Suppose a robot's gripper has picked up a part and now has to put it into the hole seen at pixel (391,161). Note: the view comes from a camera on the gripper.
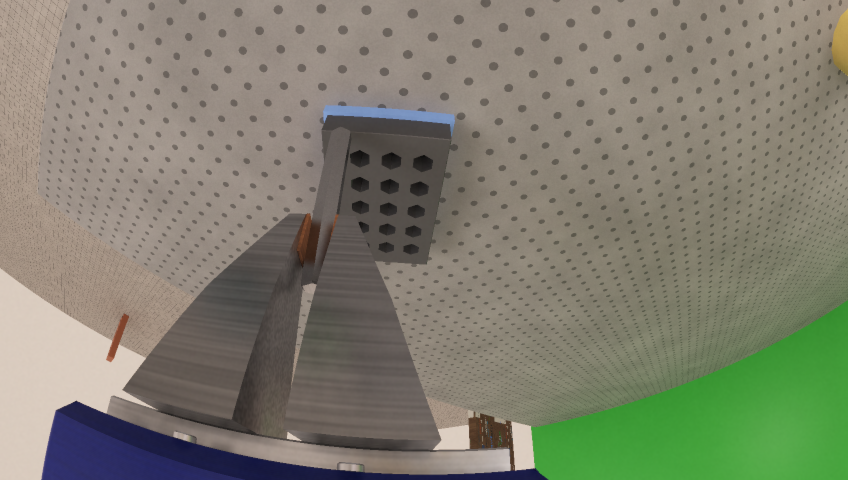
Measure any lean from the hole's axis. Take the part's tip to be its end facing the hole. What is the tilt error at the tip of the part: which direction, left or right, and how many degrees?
Left, 3°

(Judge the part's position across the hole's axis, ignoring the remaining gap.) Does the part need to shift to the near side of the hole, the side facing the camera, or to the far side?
far

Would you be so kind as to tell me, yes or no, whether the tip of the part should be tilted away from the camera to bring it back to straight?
Yes

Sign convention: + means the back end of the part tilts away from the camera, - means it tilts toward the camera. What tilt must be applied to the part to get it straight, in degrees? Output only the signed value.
-5

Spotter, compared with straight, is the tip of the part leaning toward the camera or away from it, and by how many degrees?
Toward the camera, 5°

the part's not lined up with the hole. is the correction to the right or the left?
to the right
